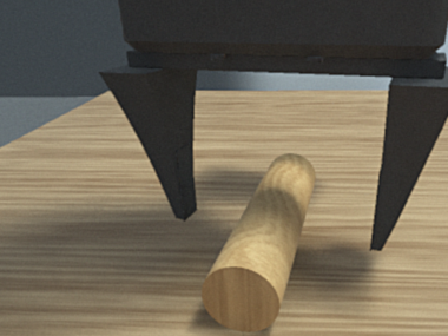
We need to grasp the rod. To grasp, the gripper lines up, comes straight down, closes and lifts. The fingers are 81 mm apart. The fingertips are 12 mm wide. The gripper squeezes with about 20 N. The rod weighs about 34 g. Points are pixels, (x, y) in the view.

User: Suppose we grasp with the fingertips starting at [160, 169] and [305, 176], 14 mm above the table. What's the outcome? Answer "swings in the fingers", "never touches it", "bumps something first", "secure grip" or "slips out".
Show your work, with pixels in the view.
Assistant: Way in: a finger hits the rod at [306, 159].
Answer: bumps something first
